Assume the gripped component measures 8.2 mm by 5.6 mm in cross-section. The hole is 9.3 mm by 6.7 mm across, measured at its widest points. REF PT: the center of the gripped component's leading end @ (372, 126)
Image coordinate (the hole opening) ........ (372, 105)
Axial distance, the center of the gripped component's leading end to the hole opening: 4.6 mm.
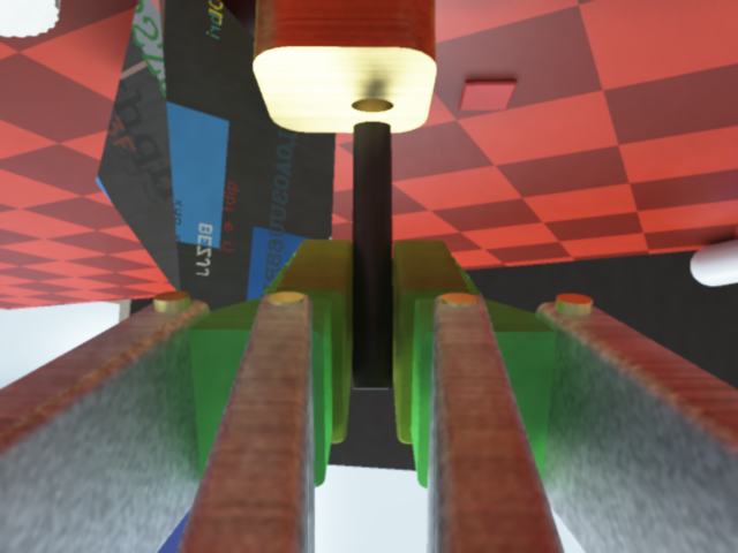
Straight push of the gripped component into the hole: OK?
Yes. It's lined up and straight, so push it straight in.
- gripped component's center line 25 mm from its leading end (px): (372, 241)
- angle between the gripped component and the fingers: 64°
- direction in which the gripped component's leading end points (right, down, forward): [0.00, -0.98, 0.19]
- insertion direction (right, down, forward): [0.01, -0.98, 0.19]
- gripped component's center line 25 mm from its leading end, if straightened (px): (371, 241)
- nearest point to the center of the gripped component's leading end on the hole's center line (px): (372, 126)
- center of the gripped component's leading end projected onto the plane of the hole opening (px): (372, 106)
